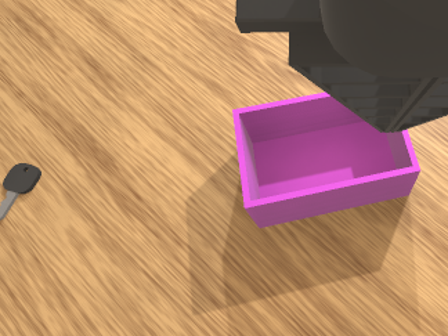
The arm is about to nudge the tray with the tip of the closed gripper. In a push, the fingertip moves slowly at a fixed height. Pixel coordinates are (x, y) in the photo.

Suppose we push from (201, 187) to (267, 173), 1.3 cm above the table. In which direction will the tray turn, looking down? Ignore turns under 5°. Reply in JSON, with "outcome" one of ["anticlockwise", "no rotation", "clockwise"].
{"outcome": "no rotation"}
